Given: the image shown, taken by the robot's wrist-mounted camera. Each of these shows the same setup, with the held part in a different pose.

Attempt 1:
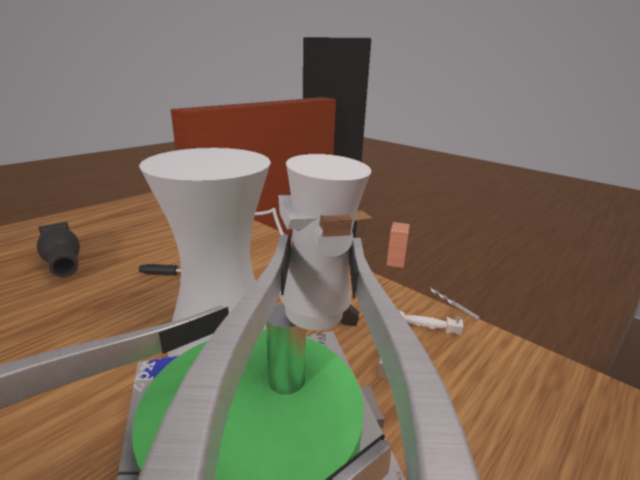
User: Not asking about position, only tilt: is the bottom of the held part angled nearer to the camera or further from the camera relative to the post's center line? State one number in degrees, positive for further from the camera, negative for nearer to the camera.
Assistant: 2
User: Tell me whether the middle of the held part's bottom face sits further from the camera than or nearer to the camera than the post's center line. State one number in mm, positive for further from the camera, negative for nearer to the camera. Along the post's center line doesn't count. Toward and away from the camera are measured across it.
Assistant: 1.0
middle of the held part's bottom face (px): x=313, y=311

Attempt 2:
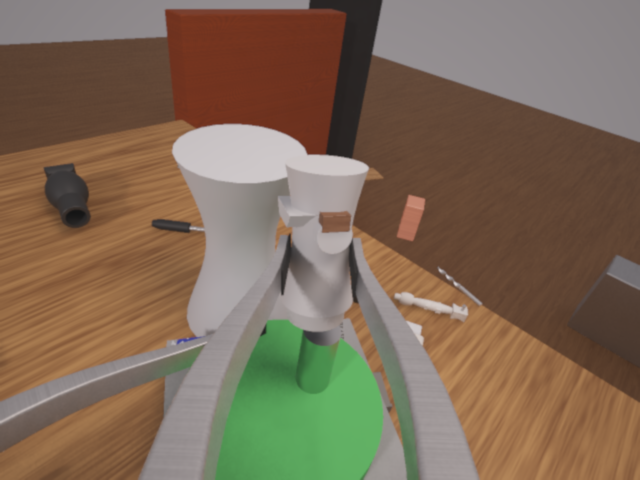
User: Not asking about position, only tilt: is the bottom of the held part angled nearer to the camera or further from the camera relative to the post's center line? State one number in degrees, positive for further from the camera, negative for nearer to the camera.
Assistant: -13
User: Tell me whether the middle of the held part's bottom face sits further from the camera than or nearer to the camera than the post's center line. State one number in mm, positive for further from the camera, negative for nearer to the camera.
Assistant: -2.3
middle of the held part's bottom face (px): x=315, y=314

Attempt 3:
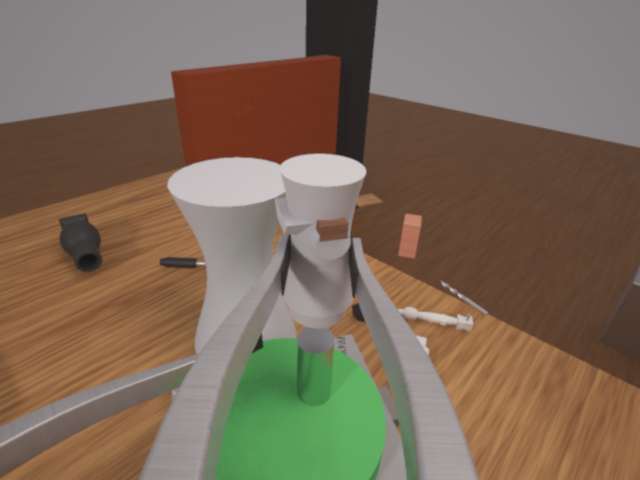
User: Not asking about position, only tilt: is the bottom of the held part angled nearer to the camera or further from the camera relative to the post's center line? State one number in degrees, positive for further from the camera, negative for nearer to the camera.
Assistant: 0
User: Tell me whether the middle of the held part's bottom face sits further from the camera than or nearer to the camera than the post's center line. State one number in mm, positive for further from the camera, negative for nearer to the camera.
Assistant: -0.3
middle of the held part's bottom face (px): x=317, y=308

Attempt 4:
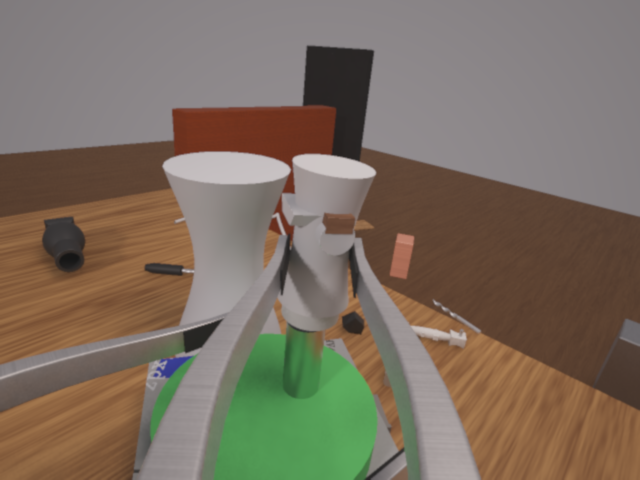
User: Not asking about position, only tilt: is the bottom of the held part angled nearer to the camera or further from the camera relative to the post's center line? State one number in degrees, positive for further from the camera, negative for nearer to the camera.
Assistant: 0
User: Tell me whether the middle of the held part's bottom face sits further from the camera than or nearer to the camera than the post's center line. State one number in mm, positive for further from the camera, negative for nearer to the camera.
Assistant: -1.8
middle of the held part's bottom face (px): x=310, y=313
